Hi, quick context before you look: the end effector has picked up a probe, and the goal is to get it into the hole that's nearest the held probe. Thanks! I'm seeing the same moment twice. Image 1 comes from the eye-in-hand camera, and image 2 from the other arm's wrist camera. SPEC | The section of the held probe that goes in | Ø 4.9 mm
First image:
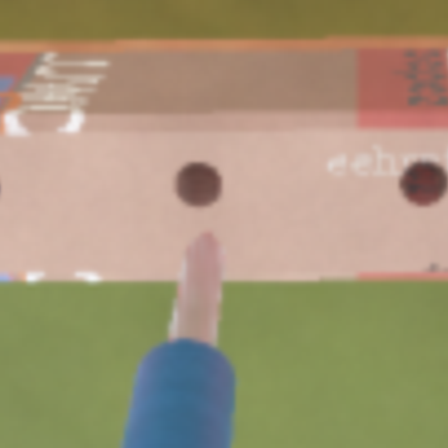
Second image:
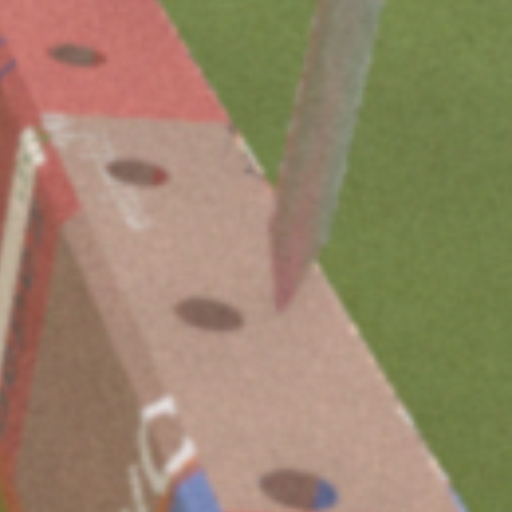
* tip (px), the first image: [208, 233]
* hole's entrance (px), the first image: [198, 184]
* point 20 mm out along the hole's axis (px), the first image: [179, 250]
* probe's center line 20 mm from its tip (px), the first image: [198, 302]
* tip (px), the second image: [280, 311]
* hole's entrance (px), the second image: [209, 314]
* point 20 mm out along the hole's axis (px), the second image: [259, 92]
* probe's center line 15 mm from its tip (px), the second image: [317, 144]
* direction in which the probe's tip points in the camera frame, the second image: [-0.09, 0.87, 0.49]
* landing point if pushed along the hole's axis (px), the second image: [279, 313]
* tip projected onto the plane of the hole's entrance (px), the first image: [208, 232]
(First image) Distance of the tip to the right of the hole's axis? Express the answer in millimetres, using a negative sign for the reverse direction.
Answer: +2.6
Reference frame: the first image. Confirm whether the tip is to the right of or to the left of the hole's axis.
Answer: right
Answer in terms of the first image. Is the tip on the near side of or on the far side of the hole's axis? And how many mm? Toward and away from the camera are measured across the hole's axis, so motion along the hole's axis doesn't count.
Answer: far side, 5.7 mm
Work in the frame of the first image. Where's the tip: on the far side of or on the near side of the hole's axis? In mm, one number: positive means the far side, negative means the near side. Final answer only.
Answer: +5.7
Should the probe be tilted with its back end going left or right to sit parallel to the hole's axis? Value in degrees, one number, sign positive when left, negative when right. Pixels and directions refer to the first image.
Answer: +2
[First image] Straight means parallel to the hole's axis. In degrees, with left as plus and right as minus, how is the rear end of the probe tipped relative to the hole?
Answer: -2°
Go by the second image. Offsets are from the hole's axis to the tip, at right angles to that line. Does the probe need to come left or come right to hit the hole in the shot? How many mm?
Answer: Left, 5.6 mm
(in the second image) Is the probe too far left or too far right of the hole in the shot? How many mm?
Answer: Right, 5.6 mm
